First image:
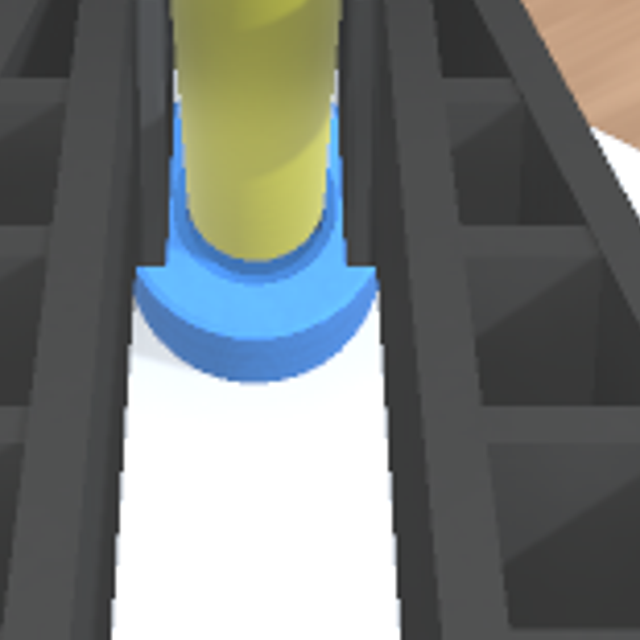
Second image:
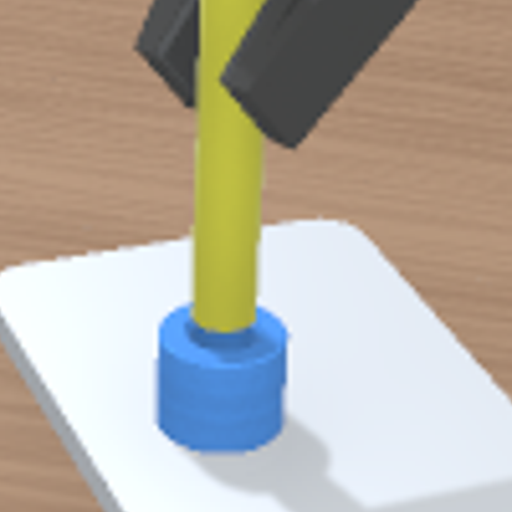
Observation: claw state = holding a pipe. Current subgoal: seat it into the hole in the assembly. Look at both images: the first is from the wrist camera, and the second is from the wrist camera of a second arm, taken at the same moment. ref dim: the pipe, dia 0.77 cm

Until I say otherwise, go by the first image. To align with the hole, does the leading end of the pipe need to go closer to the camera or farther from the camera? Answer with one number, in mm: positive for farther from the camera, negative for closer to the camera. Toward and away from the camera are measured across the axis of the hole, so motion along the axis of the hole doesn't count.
0.0

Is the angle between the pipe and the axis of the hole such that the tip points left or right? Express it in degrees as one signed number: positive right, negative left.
0
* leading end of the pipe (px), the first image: (255, 193)
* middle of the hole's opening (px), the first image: (254, 204)
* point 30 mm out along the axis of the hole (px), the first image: (254, 33)
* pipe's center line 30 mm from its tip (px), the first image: (255, 18)
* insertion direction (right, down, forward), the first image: [0.00, 0.40, 0.91]
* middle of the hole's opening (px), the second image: (223, 330)
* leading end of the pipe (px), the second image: (223, 315)
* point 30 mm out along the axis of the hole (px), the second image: (232, 100)
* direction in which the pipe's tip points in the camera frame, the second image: [-0.05, 0.84, 0.54]
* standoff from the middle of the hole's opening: 2.1 mm
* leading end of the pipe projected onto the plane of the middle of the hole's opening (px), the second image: (222, 330)
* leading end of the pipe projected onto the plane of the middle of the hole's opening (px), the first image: (255, 203)
